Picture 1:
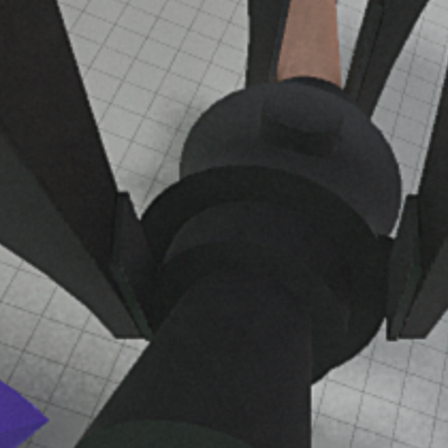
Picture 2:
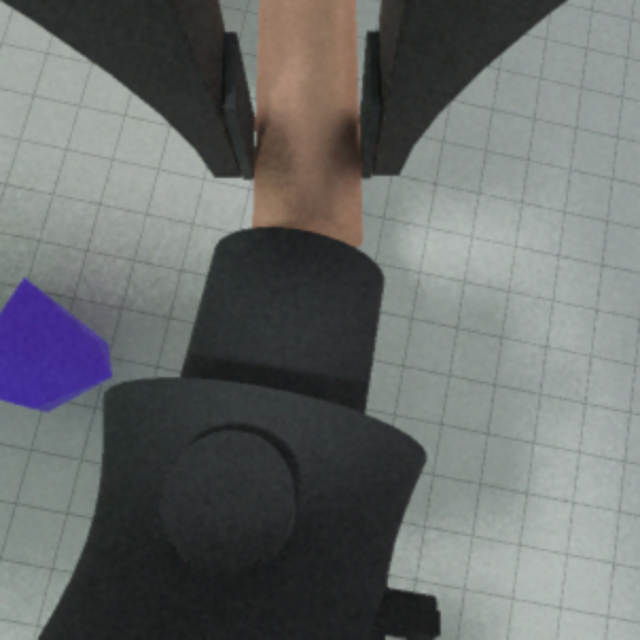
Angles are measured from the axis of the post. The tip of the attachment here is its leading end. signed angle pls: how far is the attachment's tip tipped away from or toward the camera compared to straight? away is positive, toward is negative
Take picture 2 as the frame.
+6°
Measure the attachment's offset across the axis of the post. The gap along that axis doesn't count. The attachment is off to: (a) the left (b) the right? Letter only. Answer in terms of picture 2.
a
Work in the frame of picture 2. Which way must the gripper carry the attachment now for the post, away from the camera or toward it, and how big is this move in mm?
Away from the camera, 6.7 mm.
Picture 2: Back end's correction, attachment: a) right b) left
a
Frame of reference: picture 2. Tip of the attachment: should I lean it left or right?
Left.
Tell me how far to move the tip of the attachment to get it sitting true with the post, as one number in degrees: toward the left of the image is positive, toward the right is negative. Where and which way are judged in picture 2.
11°
